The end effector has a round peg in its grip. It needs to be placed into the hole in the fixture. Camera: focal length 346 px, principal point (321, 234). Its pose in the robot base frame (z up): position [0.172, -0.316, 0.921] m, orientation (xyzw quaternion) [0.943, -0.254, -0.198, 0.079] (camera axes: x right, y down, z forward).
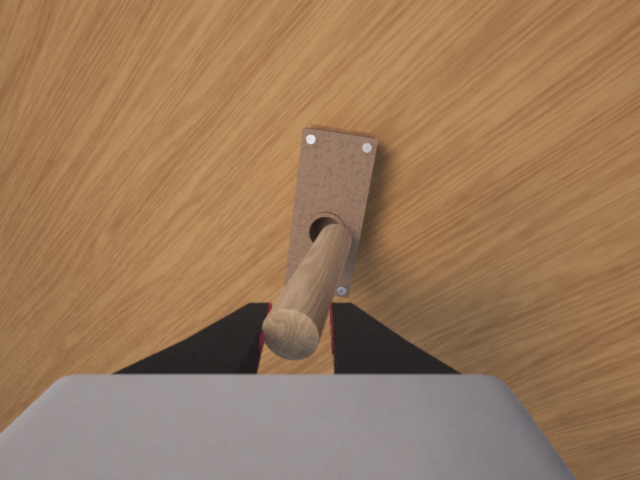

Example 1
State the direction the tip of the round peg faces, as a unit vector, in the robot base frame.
[-0.10, 0.12, -0.99]

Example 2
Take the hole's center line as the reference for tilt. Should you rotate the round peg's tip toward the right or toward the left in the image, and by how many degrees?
Toward the left, 5.4°

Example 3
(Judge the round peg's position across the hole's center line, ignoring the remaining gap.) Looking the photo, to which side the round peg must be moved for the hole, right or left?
Left

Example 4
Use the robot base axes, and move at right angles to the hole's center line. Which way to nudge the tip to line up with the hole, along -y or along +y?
+y

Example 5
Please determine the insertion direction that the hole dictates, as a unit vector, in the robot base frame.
[-0.19, 0.16, -0.97]

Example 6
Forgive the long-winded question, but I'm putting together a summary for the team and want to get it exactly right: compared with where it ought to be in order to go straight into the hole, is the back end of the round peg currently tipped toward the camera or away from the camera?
Away

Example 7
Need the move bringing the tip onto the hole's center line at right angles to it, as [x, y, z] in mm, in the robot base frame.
[-3.6, 5.3, 1.6]
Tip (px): (335, 239)
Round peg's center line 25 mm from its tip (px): (328, 254)
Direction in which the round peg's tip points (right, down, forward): [0.19, -0.30, 0.93]
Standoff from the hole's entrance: 5 mm
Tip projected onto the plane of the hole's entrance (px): (335, 237)
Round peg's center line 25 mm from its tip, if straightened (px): (332, 254)
